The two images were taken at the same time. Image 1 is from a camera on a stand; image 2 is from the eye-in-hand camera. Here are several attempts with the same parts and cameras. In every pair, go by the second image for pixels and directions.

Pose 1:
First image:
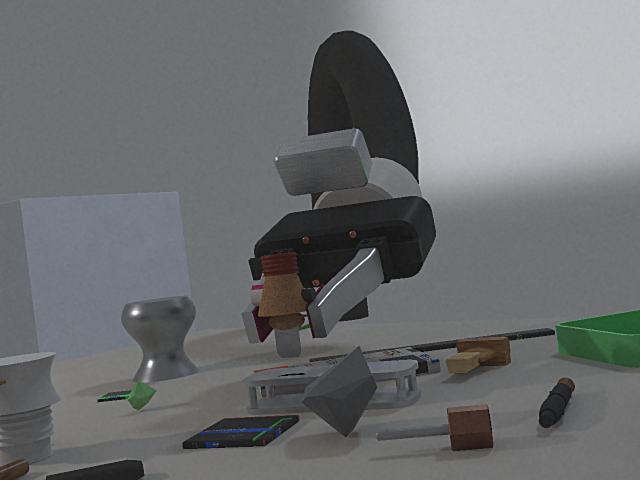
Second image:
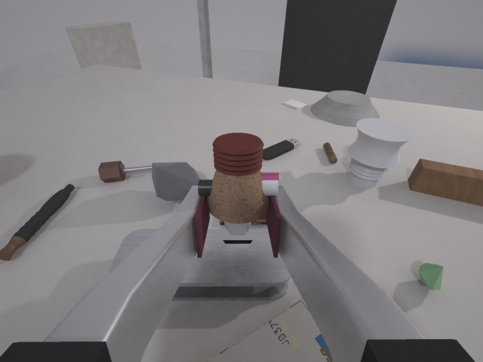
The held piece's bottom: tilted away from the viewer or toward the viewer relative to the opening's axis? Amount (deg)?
0°
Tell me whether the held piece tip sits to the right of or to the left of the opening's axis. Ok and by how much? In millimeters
0.0 mm
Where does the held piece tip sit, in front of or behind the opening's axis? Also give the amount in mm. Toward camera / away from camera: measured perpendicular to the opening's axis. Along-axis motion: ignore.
0.0 mm
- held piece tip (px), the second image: [237, 233]
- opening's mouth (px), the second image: [237, 244]

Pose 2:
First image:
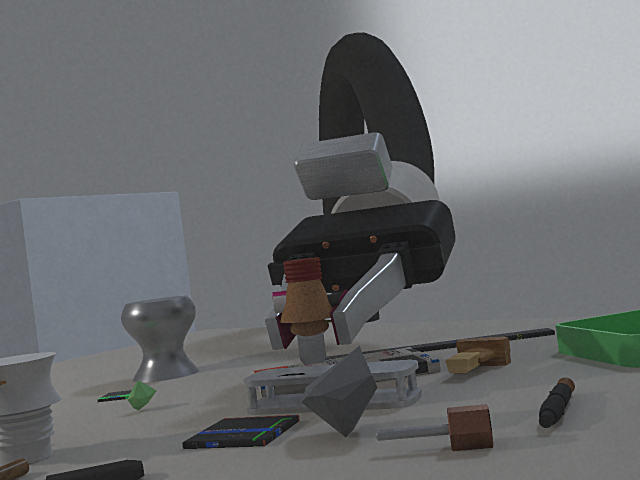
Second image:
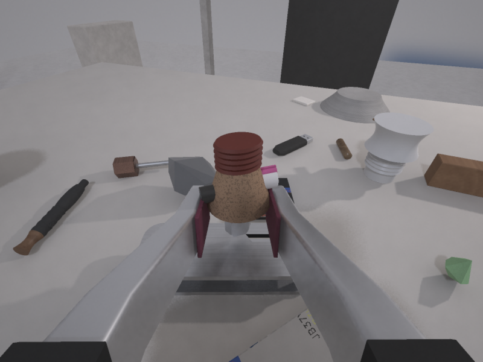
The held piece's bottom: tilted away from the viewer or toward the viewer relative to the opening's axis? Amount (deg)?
toward, 1°
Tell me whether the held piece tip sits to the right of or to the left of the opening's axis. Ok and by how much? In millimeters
left, 12.8 mm
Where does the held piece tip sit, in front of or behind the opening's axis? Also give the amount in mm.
in front, 2.2 mm
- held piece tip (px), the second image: [239, 233]
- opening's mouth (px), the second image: [261, 237]

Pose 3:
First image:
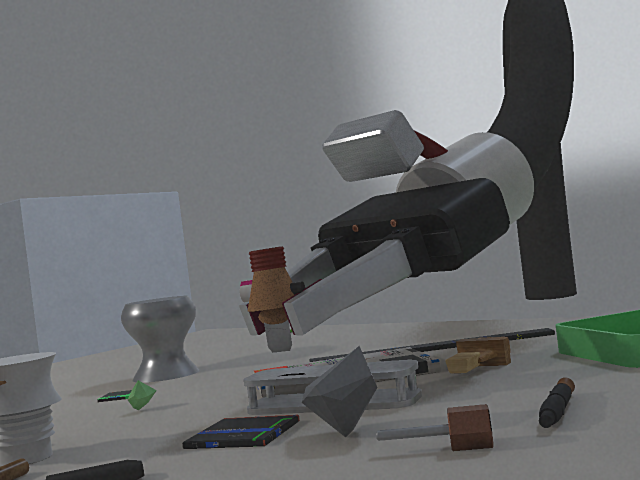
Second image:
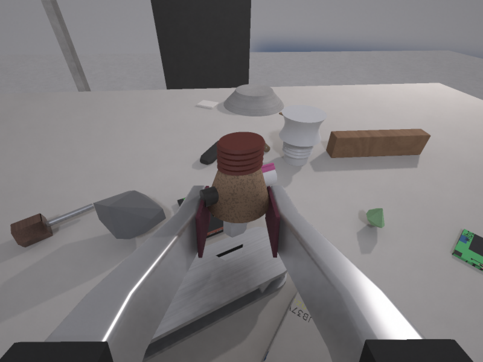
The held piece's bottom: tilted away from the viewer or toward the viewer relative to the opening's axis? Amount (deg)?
toward, 1°
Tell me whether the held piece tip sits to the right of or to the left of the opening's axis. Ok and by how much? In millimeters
right, 3.2 mm
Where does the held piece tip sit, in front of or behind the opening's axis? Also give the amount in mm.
behind, 3.4 mm
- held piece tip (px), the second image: [236, 233]
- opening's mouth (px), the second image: [231, 253]
